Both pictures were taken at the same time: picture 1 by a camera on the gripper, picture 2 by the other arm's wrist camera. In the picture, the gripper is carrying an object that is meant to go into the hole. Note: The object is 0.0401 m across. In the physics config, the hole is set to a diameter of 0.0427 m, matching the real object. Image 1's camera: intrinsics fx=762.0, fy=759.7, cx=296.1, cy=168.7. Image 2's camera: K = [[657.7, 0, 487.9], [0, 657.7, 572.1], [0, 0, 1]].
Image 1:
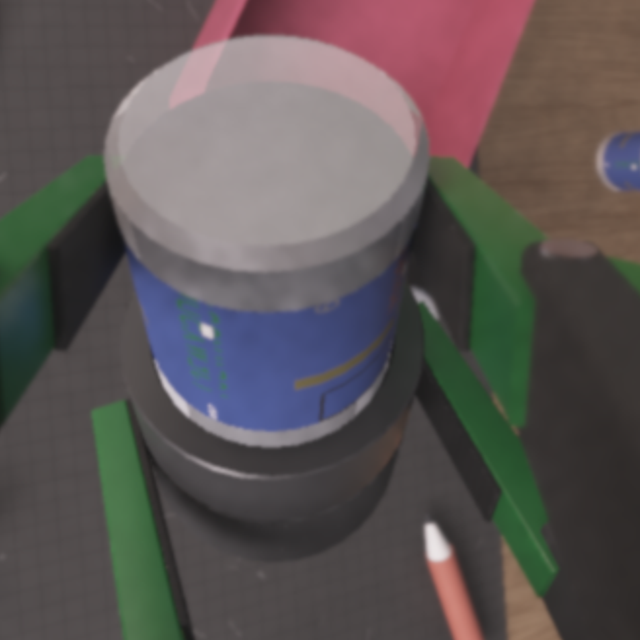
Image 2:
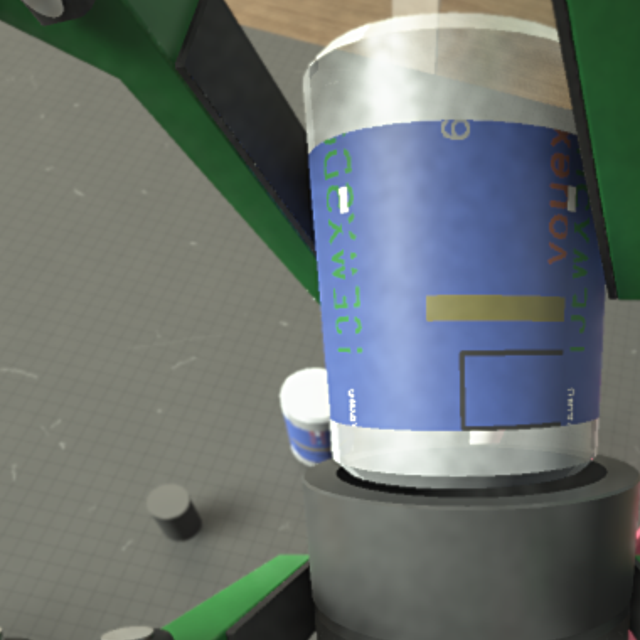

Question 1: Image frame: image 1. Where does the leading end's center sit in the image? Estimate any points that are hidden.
(273, 336)
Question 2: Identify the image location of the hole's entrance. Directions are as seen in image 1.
(273, 325)
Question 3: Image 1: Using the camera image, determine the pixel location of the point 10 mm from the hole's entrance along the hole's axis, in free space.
(272, 294)
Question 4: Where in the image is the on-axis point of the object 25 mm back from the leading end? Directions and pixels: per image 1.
(270, 250)
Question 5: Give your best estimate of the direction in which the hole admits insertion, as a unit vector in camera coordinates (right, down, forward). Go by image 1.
[-0.01, 0.67, 0.74]
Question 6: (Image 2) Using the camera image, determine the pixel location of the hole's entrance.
(472, 467)
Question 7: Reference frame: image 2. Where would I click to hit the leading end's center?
(466, 464)
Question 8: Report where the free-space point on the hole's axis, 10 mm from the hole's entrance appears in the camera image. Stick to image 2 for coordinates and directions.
(471, 403)
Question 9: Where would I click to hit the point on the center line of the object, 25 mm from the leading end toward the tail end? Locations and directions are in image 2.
(463, 290)
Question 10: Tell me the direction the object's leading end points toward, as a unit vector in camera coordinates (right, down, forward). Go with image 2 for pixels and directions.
[0.00, 0.94, 0.33]
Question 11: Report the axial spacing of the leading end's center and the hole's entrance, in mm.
1.0
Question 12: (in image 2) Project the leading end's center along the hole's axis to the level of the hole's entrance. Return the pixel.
(466, 470)
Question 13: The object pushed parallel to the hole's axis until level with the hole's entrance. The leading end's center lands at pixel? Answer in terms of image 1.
(273, 339)
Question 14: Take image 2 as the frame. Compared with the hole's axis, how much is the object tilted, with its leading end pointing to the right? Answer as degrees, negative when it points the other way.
0
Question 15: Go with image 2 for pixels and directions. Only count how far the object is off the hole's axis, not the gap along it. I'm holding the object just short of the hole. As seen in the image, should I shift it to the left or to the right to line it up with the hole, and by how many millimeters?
To the right, 1.0 mm
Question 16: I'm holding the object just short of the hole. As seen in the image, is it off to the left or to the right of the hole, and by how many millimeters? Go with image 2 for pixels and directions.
To the left, 1.0 mm
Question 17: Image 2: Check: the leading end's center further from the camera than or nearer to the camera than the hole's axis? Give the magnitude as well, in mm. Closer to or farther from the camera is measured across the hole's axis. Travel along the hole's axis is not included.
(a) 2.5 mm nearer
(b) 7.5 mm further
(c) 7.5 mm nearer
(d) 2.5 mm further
a
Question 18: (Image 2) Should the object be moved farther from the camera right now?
Yes
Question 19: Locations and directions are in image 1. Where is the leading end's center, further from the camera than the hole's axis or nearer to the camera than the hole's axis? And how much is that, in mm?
2.7 mm nearer
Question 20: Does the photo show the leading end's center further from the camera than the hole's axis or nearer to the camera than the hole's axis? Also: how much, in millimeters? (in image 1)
2.7 mm nearer
